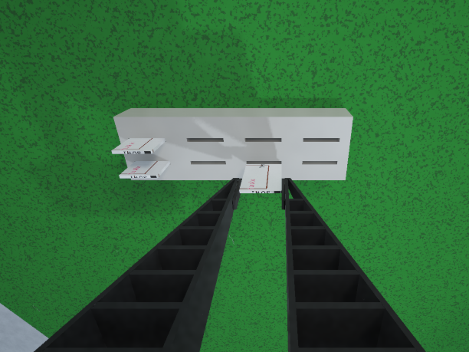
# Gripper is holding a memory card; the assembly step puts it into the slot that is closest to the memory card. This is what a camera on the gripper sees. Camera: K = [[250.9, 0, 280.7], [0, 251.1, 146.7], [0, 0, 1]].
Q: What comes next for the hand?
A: It's lined up and straight, so slide it straight in.
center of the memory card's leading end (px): (263, 165)
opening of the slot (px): (264, 162)
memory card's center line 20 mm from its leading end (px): (261, 180)
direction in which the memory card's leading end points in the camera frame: [0.00, -0.41, 0.91]
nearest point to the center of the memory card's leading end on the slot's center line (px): (263, 165)
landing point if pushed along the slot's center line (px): (264, 162)
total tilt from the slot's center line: 0°
